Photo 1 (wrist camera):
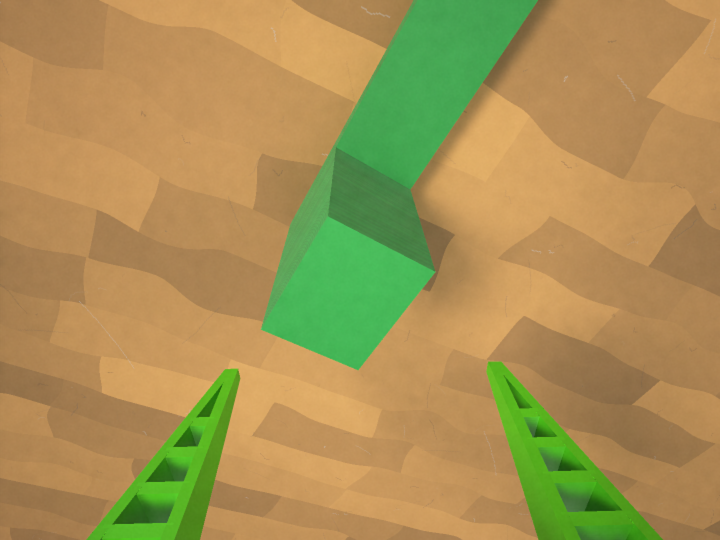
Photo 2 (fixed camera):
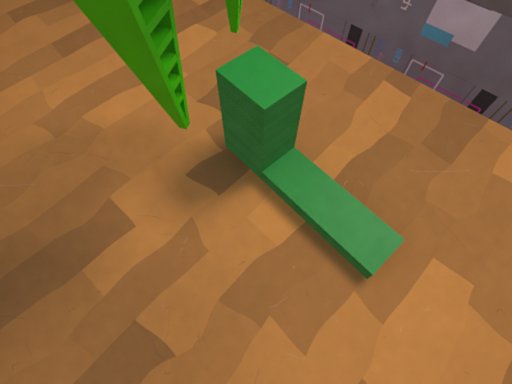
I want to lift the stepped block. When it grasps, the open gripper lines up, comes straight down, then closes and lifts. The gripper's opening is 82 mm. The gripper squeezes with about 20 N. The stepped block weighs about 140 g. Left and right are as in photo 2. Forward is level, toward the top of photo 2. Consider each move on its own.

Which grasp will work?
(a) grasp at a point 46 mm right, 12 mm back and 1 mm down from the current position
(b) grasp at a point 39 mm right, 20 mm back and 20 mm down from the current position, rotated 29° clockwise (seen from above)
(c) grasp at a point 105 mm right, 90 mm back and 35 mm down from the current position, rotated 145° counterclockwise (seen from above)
(b)

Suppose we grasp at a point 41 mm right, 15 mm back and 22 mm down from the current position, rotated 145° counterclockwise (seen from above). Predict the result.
It's held firmly, and lifts cleanly.

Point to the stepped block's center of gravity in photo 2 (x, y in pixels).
(277, 141)
